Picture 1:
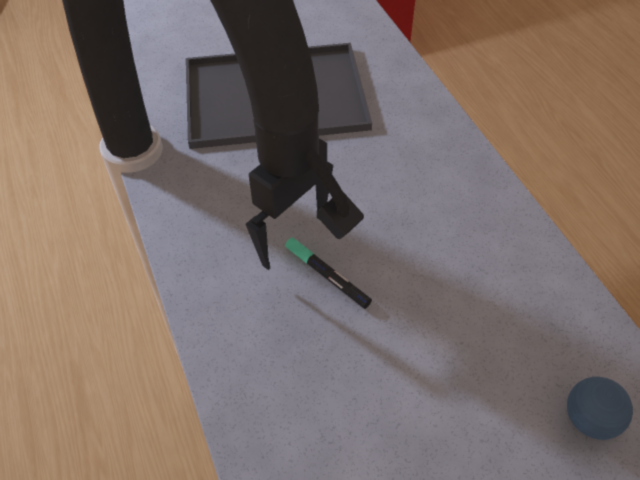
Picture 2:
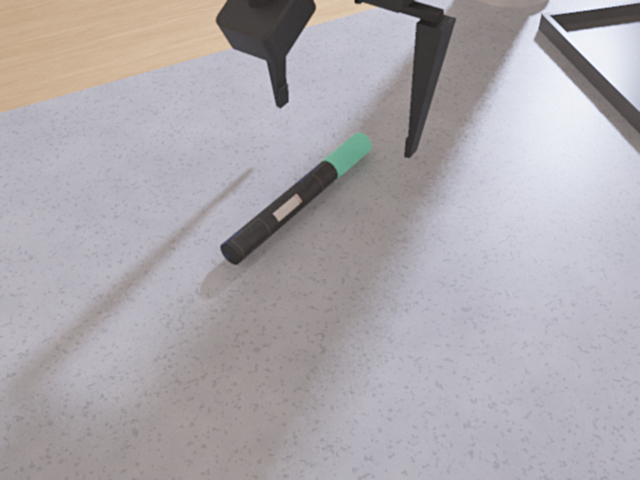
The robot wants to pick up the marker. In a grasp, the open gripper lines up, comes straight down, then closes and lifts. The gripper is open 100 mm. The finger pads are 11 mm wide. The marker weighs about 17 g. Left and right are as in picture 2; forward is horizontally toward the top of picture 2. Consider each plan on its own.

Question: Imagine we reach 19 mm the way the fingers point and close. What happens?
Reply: It's held firmly, and lifts cleanly.

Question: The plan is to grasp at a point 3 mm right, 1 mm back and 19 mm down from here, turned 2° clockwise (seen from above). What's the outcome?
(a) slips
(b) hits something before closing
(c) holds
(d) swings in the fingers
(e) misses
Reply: c

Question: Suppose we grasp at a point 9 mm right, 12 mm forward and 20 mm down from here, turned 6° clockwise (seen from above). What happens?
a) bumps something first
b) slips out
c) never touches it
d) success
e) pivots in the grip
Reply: d

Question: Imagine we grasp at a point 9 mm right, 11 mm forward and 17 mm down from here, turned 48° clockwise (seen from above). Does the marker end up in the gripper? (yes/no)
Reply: no

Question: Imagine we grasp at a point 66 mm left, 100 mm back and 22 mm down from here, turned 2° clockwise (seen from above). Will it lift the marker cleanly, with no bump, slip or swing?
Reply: Yes
